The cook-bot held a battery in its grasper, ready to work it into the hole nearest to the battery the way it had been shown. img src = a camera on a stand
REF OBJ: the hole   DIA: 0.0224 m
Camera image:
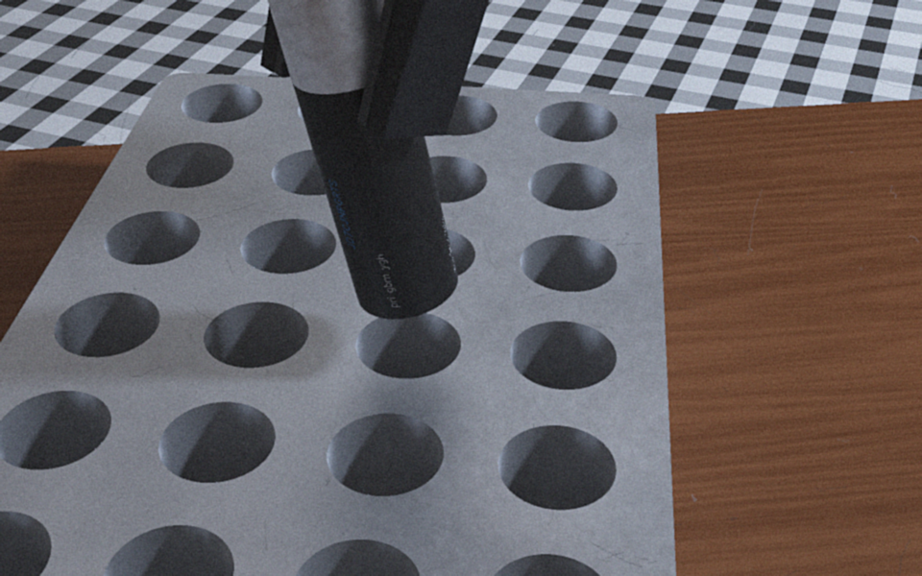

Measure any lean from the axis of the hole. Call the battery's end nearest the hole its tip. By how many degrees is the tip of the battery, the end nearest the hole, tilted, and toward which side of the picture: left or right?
11° to the right
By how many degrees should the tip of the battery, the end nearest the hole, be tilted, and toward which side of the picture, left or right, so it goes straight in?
11° to the left
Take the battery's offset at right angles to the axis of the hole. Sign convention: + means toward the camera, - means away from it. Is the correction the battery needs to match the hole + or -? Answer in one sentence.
The correction is -.
